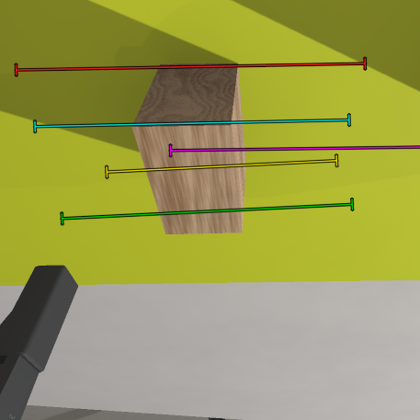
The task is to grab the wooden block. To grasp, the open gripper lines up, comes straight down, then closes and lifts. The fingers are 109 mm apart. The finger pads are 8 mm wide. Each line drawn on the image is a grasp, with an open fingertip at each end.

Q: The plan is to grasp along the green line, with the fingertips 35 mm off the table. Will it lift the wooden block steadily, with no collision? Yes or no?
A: Yes
